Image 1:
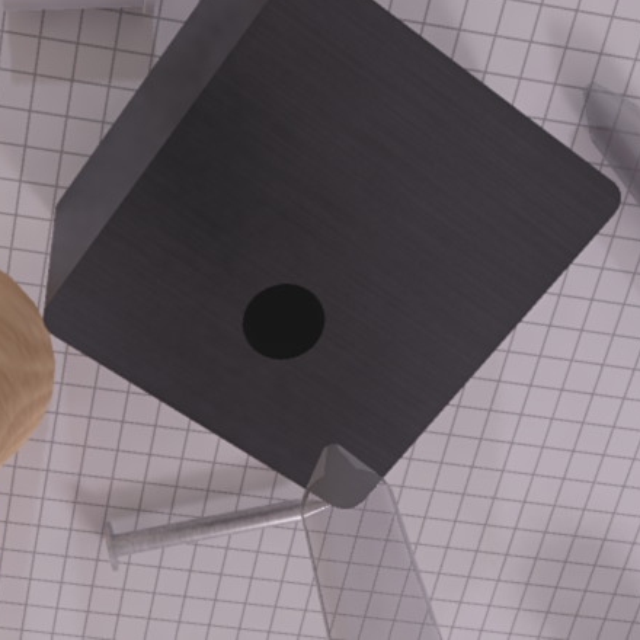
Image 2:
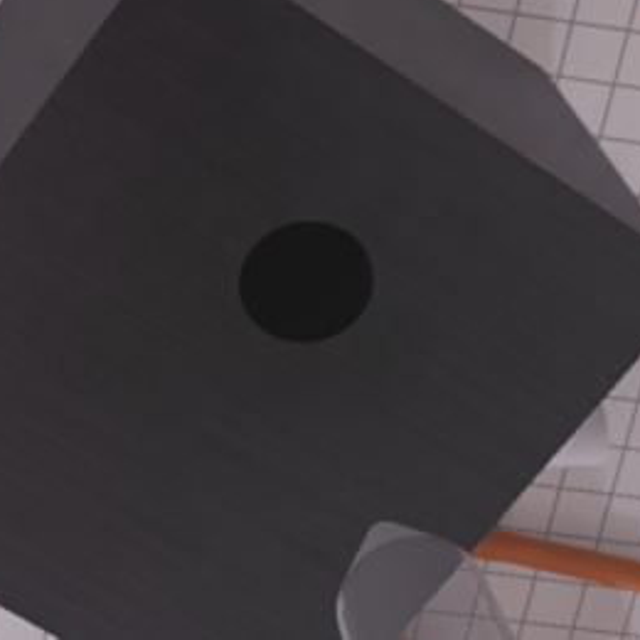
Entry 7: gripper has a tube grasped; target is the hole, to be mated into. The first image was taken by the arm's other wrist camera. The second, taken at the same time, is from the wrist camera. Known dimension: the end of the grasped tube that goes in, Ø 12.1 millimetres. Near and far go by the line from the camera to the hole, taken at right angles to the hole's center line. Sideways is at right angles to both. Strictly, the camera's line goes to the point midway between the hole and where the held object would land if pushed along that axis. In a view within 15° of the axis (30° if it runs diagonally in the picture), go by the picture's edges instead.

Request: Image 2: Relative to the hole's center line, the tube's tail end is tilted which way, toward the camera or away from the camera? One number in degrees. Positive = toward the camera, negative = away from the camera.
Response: 6
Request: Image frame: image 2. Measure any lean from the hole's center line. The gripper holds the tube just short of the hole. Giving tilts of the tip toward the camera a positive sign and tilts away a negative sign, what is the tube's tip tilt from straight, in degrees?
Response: -6°
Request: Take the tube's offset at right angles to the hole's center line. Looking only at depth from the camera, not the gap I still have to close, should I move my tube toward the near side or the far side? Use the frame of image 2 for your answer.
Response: Toward the near side.
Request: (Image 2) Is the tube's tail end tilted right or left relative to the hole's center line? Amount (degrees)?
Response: Right, 3°
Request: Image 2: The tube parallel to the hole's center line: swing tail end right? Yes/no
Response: No
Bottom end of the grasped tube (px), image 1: [333, 453]
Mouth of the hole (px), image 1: [283, 322]
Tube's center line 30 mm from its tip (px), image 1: [379, 620]
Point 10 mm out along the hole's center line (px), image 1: [293, 346]
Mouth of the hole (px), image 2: [306, 282]
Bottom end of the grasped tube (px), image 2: [384, 537]
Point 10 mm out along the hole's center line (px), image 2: [319, 328]
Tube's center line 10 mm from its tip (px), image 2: [410, 600]
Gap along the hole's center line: 45 mm
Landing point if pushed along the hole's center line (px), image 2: [311, 287]
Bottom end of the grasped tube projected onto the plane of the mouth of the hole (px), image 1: [280, 319]
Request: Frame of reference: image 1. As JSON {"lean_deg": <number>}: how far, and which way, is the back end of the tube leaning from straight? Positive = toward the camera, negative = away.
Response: {"lean_deg": -6}
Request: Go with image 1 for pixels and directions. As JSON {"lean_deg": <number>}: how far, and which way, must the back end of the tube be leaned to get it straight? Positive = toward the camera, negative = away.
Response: {"lean_deg": 6}
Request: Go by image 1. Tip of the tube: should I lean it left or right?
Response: Left.
